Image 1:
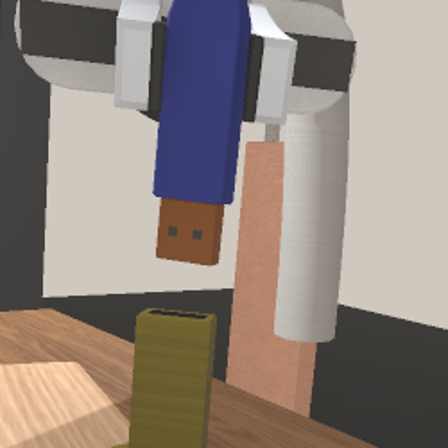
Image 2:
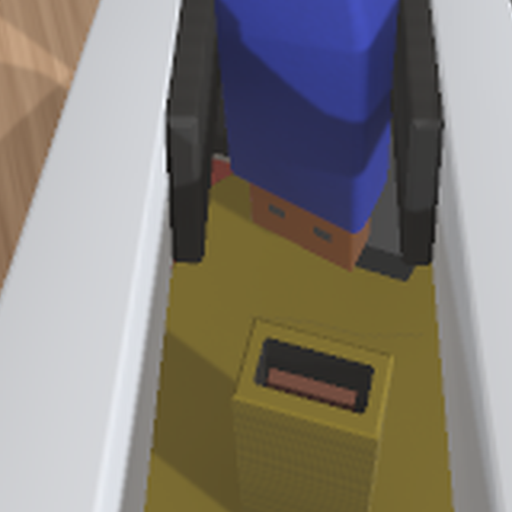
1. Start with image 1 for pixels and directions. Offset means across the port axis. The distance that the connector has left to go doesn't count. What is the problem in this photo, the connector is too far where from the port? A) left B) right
B

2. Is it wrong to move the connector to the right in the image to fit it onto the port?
Yes

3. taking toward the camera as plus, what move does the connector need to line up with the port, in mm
-10.0 mm
